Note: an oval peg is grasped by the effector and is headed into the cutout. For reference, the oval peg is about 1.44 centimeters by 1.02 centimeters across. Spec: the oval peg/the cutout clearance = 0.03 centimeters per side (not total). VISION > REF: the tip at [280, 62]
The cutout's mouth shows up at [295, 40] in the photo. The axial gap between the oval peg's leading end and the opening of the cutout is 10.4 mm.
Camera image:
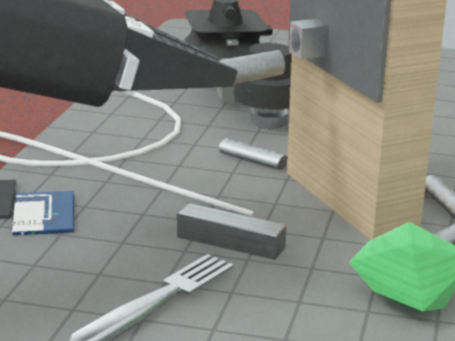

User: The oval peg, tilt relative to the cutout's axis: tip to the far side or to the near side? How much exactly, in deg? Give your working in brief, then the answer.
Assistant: If it were straight, the oval peg would be seen about 62° from end-on
It's seen about 57° from end-on
Its rear end leans 62 - 57 = 5° to the near side, so its tip points to the far side
=> Far side, 5 degrees
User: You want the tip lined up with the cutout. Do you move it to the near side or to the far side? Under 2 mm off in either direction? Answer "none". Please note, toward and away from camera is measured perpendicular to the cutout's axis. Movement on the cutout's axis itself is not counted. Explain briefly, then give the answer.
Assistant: Tip at [280, 62], cutout at [295, 40]
Gap along the axis ≈ 10.4 mm
Pushed straight in, it lands at [295, 60]
Its miss has a component of 2.6 px to the far side
Scale that way ≈ 0.81 px/mm
Offset = 2.6 / 0.81 = 3.2 mm
=> Near side
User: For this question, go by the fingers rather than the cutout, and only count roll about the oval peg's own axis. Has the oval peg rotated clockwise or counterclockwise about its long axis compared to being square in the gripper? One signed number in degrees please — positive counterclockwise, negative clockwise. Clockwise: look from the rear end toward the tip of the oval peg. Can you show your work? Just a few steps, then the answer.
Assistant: Across its tip, its midline runs from [279, 51] to [281, 73]
Square in the fingers, that would run from [280, 51] to [279, 73]
So it's rolled about 13° counterclockwise
=> 13
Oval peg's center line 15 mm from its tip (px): [259, 66]
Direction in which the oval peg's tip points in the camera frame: [0.78, -0.26, 0.56]
